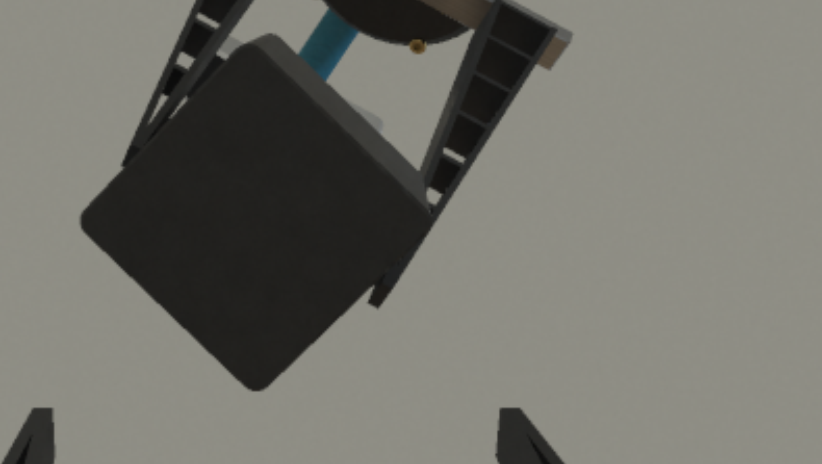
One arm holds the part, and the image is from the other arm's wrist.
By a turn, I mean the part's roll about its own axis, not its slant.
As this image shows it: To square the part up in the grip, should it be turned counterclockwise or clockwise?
Counterclockwise

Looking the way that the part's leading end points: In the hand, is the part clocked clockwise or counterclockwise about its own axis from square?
Counterclockwise
